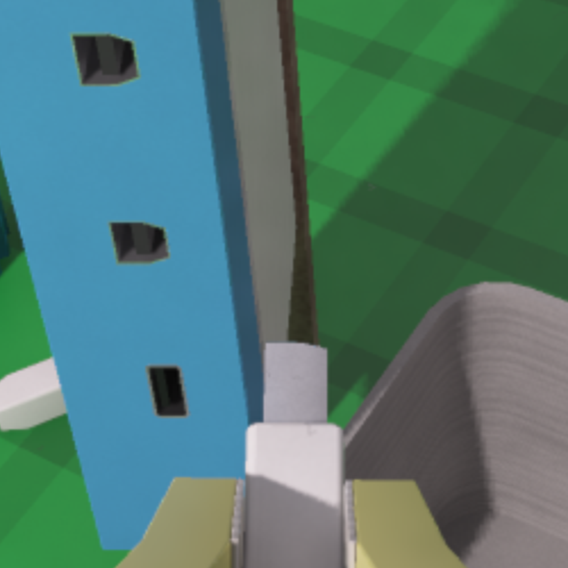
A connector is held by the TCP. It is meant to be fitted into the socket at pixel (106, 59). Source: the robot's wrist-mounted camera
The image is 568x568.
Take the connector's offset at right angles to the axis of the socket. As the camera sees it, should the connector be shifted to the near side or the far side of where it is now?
the near side
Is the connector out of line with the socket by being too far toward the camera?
No
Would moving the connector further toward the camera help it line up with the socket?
Yes
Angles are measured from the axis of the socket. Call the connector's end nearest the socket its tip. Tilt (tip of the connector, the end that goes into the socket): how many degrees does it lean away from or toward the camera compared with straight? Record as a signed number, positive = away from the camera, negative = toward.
-5°
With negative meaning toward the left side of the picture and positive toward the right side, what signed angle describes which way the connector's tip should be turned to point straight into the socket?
+3°
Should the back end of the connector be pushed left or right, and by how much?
Left, 3°
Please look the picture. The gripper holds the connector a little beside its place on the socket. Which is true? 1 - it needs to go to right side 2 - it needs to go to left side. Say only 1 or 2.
2
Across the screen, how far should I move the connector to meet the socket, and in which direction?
28.5 mm to the left
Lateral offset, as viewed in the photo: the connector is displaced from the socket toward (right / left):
Right
